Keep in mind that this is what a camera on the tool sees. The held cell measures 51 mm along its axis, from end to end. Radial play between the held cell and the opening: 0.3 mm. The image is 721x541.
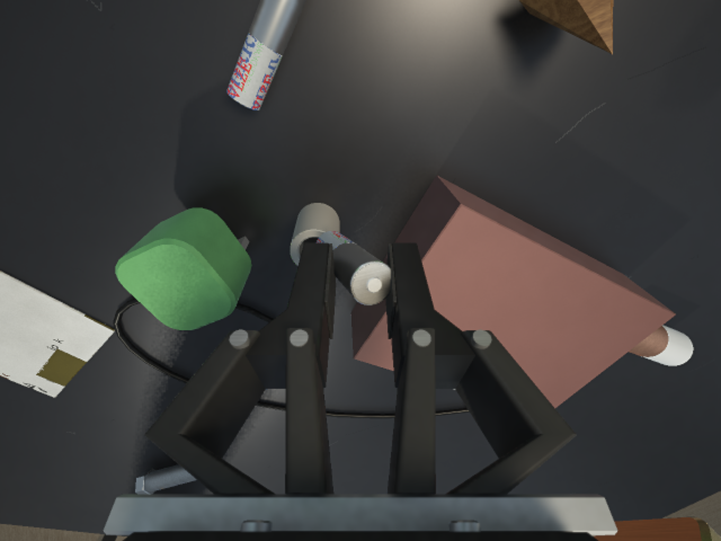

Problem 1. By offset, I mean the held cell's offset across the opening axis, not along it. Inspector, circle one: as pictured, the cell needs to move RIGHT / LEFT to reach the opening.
Left
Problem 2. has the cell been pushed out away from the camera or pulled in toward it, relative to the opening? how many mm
pulled in toward the camera, 8 mm
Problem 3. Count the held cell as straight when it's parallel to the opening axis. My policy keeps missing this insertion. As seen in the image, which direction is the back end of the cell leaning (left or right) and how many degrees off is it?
Right, 14 degrees
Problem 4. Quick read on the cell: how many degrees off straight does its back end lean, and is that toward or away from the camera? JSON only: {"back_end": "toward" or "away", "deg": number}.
{"back_end": "toward", "deg": 17}
